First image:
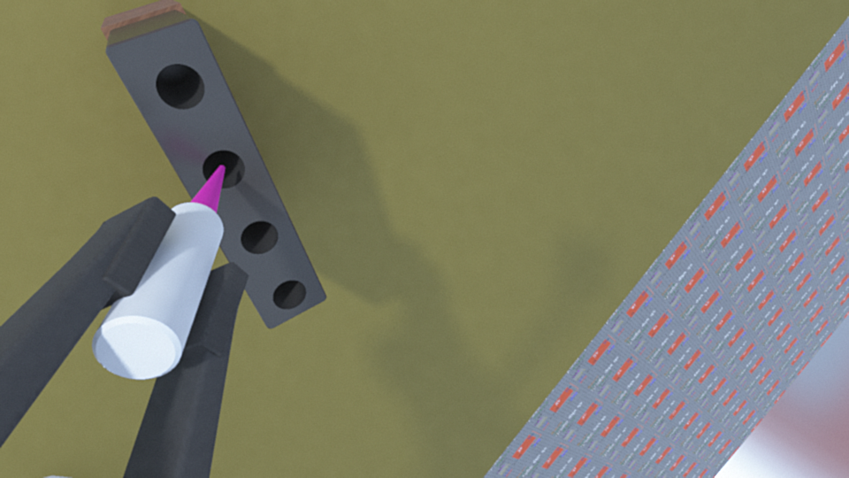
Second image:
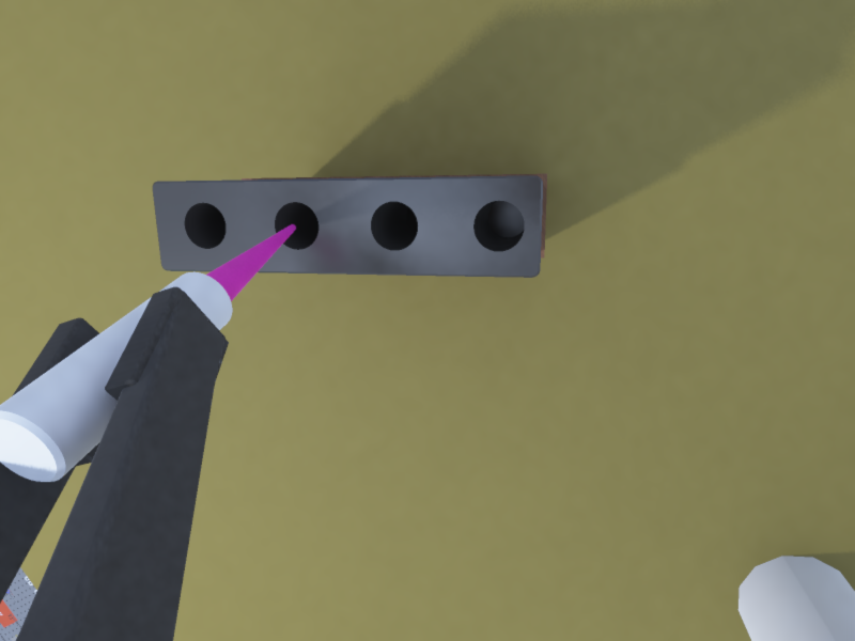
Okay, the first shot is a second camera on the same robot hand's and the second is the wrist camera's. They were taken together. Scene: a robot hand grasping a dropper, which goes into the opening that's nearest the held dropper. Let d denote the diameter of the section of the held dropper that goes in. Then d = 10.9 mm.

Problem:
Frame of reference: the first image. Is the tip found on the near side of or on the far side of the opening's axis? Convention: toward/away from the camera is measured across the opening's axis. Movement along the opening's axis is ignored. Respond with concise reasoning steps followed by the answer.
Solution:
The first image: tip at (222, 167), opening at (224, 169)
The second image: tip at (293, 227), opening at (296, 226)
Let g be the gap along the axis, d the offset away from the first image's camera, and s the offset to the right in the first image
s ≈ -0.4 mm
In the first image it looks -0.9 mm out along the axis: 0.32 g + 0.95 d = -0.9
In the second image it looks 1.3 mm out along the axis: 0.41 g - 0.9 d - 0.13 s = 1.3
Solving: g = 0.6 mm, d = -1.1 mm
Final answer: Near side
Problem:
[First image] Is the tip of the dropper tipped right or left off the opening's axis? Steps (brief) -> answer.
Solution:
Tip at (222, 167)
50 mm back along its center line: (197, 221)
If it were straight, that would be at (246, 212)
The difference has a component of 47.2 px left
At about 3.27 px/mm, that's 47.2 / 3.27 = 14.4 mm
Its back end leans asin(14.4 / 50) = 17° that way, so its tip points right
Final answer: Right
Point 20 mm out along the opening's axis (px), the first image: (232, 185)
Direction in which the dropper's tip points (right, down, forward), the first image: [-0.19, -0.46, 0.86]
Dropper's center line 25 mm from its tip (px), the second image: (257, 256)
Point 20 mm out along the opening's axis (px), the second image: (270, 230)
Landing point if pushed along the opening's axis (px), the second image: (293, 227)
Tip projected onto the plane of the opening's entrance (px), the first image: (221, 167)
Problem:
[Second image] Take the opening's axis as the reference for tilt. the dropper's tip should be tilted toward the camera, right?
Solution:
no
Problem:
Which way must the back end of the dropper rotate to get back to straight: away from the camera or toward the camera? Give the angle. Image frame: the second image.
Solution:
Toward the camera, 7°
